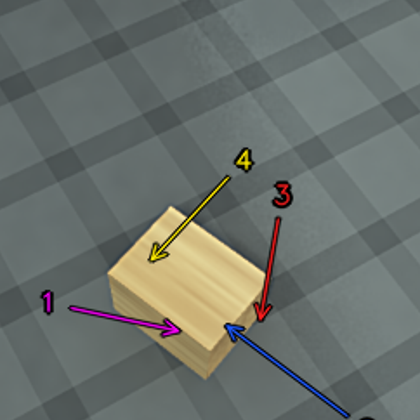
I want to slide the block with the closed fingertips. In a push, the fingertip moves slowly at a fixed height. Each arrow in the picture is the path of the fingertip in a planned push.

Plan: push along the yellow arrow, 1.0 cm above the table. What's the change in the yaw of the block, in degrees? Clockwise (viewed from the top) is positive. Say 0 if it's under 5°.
-45
